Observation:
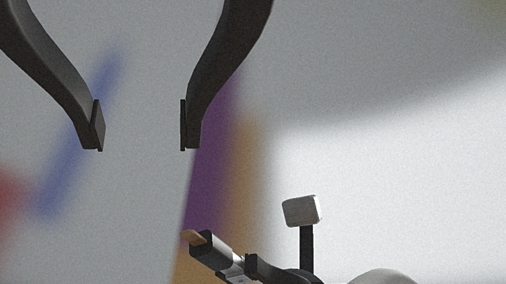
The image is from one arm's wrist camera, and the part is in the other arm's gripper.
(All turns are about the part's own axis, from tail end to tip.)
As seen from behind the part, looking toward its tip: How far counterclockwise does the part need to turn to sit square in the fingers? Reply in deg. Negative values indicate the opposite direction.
8
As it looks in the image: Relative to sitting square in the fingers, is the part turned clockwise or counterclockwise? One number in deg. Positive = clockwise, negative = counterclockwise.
-8
